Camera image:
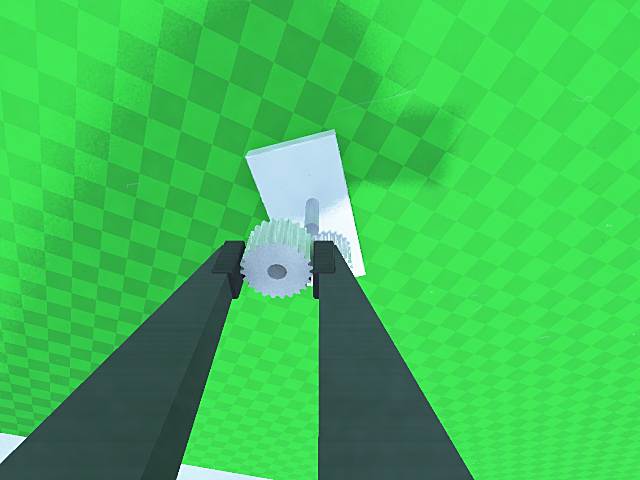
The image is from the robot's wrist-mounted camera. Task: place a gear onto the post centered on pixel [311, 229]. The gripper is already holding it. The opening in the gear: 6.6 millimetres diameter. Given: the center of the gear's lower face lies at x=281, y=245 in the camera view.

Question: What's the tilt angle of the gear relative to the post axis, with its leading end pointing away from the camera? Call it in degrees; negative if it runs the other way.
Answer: 0

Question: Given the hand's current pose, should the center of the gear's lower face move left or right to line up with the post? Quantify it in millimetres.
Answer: 11.2 mm right
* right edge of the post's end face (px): x=319, y=230
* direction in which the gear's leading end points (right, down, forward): [-0.01, -0.56, 0.83]
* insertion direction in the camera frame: [0.00, -0.56, 0.83]
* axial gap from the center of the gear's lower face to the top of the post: 12.3 mm
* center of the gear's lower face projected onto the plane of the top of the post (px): x=284, y=228
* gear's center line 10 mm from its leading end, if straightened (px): x=278, y=262
